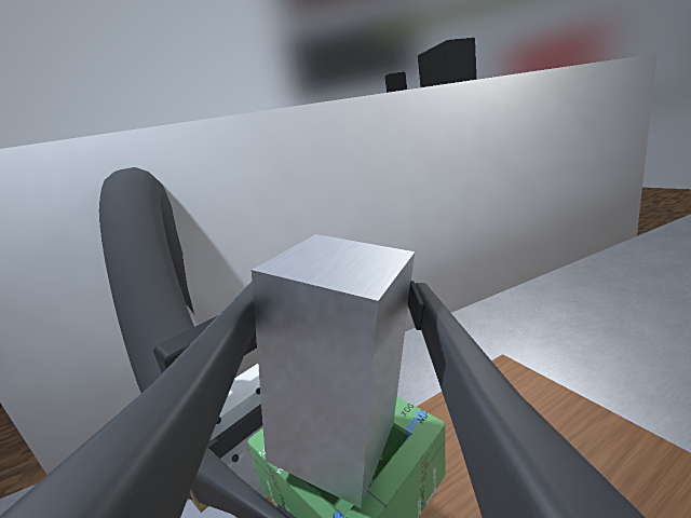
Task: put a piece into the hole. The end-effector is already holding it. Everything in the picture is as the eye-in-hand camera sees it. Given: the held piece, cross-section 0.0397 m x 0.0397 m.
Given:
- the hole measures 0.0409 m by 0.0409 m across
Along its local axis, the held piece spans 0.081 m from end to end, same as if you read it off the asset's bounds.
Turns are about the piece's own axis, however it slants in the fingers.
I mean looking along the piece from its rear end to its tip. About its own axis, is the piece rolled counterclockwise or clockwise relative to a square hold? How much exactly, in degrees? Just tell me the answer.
24° clockwise
